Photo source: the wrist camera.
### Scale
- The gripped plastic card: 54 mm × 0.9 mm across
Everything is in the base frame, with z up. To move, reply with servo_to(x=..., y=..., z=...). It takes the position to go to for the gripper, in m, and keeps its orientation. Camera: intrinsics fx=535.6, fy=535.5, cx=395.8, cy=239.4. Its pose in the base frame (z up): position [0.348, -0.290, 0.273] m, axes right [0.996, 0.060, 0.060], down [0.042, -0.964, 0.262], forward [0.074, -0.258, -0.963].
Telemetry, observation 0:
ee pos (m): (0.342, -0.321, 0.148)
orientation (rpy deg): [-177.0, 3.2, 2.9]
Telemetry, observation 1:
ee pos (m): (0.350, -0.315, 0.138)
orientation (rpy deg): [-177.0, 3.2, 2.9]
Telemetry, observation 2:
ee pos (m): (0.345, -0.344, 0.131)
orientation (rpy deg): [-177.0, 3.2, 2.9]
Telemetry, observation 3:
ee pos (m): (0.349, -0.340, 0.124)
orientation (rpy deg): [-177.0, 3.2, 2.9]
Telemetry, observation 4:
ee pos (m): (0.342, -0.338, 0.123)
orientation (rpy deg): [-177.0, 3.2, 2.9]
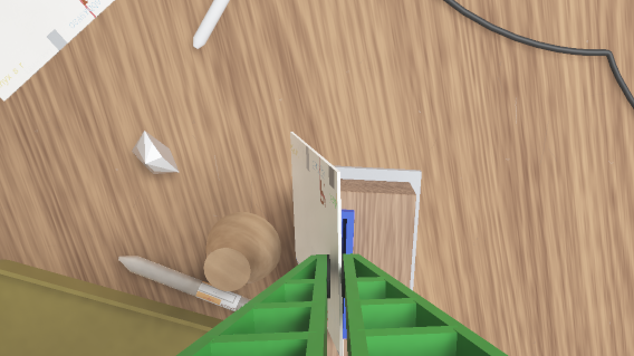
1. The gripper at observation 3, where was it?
(0.349, -0.340, 0.124)
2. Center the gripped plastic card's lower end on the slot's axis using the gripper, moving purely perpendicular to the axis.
servo_to(x=0.363, y=-0.376, z=0.123)
